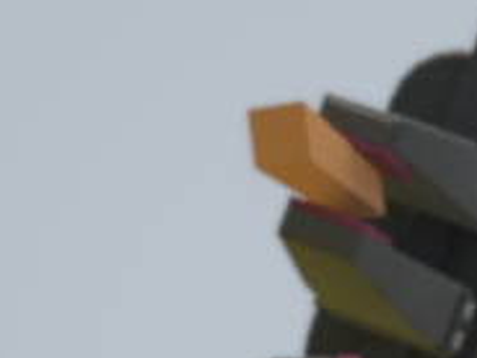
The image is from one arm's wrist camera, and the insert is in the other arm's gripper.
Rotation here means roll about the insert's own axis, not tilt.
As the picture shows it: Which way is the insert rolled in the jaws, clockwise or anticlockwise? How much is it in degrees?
28° anticlockwise
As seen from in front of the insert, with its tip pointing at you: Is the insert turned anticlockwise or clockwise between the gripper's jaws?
anticlockwise
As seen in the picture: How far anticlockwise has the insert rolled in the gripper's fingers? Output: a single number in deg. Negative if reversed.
28
